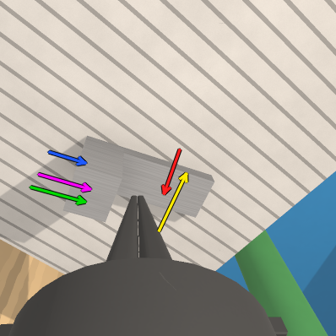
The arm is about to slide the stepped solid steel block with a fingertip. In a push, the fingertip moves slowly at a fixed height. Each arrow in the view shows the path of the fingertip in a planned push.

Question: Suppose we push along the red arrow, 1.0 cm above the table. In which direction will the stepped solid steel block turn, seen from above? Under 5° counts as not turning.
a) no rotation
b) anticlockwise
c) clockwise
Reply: c
